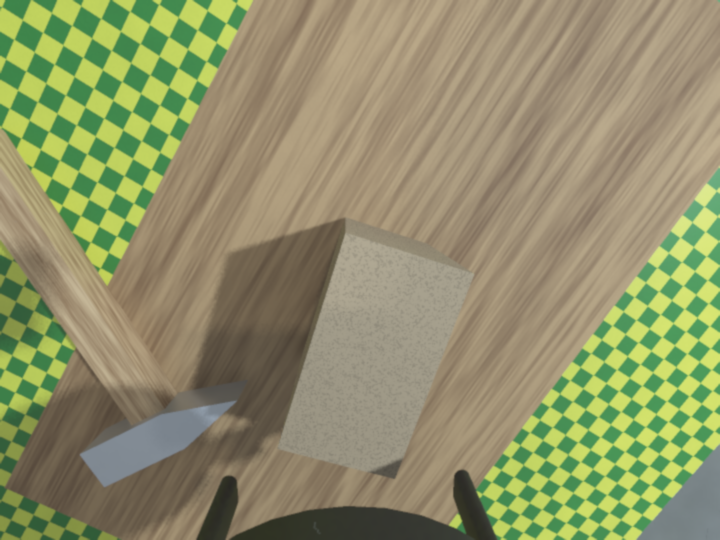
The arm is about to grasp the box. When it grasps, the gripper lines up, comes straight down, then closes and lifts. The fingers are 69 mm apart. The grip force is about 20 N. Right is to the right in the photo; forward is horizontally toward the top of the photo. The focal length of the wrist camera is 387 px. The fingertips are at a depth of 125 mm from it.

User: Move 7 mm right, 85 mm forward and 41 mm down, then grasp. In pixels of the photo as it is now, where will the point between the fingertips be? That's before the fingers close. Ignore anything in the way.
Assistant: [363, 214]

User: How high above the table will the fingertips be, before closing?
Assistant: 49 mm

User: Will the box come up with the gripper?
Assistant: No.
